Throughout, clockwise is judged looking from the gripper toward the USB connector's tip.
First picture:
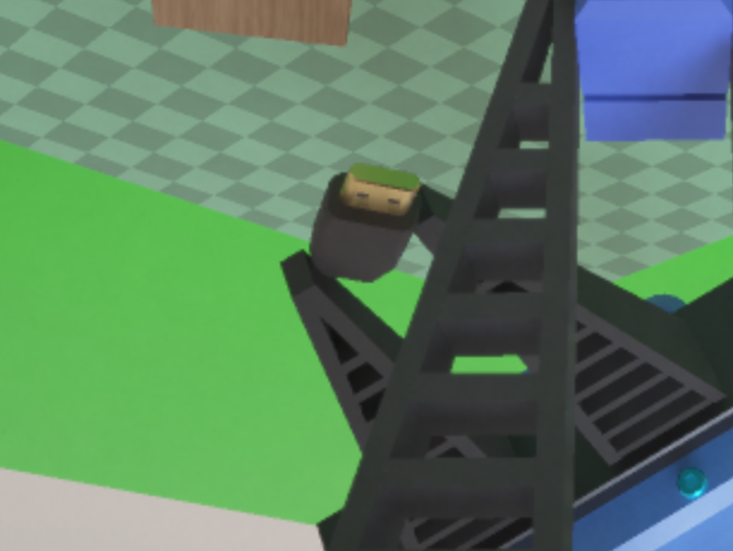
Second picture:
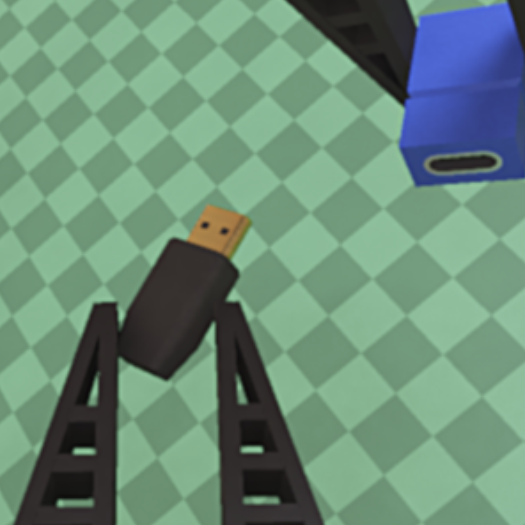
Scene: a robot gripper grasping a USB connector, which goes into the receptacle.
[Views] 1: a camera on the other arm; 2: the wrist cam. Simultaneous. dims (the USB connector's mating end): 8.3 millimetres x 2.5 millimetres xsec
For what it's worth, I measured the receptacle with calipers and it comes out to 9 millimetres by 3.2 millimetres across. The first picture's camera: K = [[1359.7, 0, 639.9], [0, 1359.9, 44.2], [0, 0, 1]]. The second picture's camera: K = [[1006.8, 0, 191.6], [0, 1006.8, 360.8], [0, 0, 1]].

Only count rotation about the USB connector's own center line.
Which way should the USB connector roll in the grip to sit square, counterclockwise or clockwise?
clockwise
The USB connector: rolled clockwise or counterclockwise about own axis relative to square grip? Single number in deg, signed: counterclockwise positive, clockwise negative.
34
